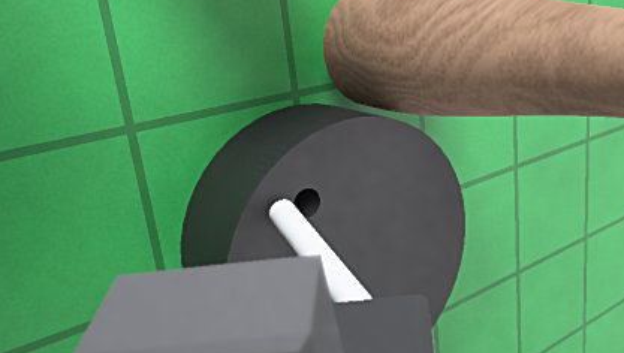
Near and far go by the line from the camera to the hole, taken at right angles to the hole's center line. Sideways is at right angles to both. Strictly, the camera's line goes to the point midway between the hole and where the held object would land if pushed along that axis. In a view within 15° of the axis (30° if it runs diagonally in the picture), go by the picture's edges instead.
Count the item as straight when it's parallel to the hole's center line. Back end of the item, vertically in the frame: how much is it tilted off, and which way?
15°, down
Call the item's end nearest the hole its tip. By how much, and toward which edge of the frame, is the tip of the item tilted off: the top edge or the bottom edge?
15° toward the top edge
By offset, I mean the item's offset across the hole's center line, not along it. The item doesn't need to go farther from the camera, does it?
Yes, it does.
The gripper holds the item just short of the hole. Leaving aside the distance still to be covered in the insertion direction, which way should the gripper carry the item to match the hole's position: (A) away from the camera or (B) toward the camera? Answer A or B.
A
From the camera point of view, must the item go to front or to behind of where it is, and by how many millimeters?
To behind, 5.8 mm
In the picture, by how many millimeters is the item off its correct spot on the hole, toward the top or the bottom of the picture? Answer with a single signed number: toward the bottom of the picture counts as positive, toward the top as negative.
+4.0 mm
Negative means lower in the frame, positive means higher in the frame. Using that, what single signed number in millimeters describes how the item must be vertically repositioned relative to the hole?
+4.0 mm
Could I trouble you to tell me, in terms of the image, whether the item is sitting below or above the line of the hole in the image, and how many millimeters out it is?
Below, 4.0 mm
